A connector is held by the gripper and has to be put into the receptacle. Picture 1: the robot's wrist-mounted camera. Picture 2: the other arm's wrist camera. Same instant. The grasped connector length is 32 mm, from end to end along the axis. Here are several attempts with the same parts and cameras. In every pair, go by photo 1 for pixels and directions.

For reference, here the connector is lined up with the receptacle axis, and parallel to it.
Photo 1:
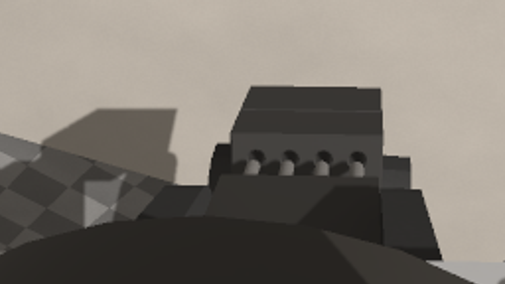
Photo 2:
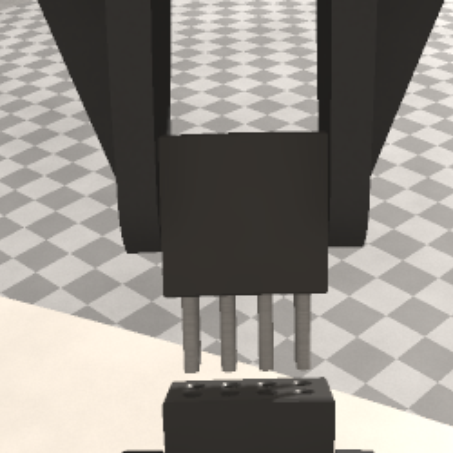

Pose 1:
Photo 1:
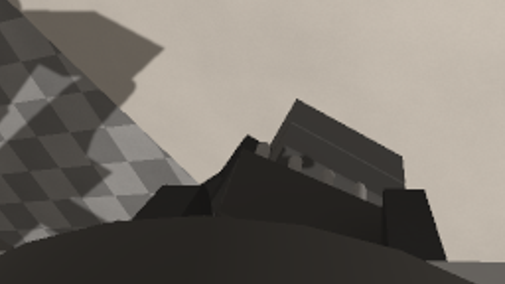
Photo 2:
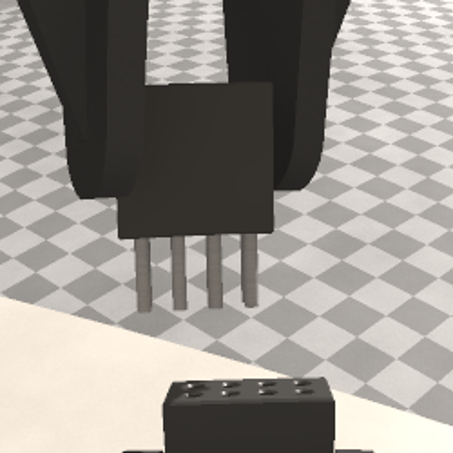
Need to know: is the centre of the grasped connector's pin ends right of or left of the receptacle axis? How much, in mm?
left, 4.1 mm
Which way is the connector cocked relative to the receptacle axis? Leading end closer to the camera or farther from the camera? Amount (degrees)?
0 degrees
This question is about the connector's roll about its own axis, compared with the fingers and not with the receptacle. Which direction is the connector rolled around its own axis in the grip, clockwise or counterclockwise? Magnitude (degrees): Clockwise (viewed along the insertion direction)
clockwise, 24 degrees
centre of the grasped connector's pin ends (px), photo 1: (304, 183)
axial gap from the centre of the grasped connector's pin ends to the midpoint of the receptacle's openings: 10.9 mm

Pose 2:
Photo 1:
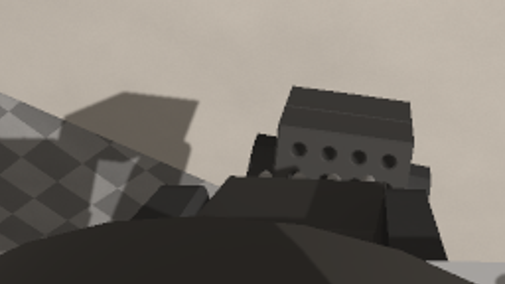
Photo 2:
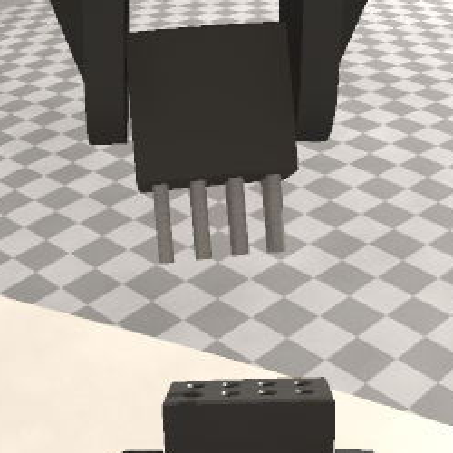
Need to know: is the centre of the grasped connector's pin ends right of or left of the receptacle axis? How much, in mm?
left, 3.3 mm
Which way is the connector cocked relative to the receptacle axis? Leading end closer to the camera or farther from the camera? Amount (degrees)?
farther, 5 degrees
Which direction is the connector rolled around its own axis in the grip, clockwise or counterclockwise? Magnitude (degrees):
0 degrees
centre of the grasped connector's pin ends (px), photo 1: (316, 195)
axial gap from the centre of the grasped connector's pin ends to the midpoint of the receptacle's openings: 18.4 mm
